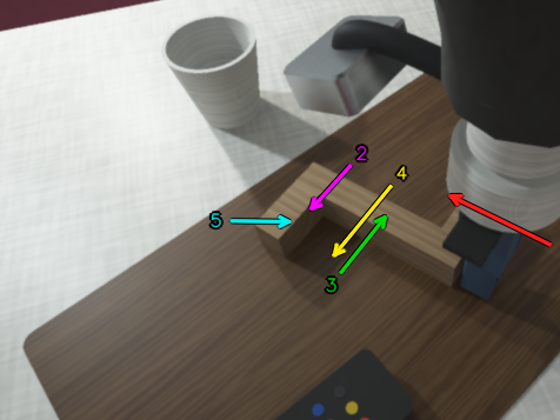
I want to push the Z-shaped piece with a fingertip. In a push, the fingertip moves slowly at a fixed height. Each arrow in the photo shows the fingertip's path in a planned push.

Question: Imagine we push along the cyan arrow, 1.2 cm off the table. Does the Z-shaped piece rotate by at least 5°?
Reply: No
